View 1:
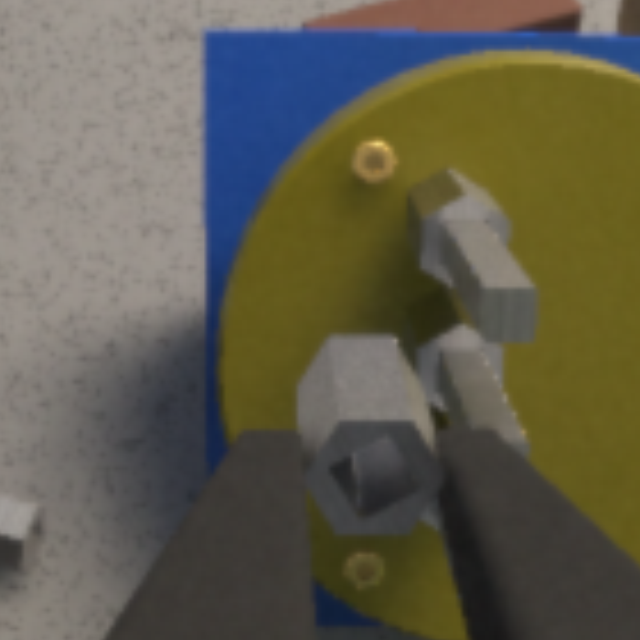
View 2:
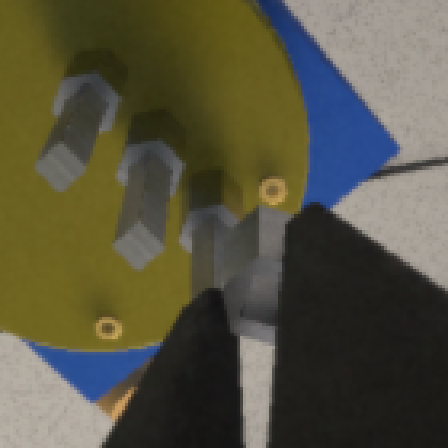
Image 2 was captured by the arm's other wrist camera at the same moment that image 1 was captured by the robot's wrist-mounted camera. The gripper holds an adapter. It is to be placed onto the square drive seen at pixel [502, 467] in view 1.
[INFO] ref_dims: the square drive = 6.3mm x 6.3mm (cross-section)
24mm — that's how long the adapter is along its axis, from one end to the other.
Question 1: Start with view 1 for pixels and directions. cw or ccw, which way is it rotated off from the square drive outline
ccw
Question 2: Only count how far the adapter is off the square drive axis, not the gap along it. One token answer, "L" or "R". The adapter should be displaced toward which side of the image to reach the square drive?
R
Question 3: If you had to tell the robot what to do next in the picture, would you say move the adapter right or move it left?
I'd say move it right.
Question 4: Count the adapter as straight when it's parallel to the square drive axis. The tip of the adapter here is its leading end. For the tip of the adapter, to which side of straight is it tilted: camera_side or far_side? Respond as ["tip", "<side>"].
["tip", "camera_side"]
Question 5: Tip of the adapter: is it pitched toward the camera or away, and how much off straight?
Toward, 4°
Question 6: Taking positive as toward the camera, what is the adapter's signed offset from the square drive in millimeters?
+17 mm
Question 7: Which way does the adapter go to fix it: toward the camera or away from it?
Away from the camera, 17 mm.
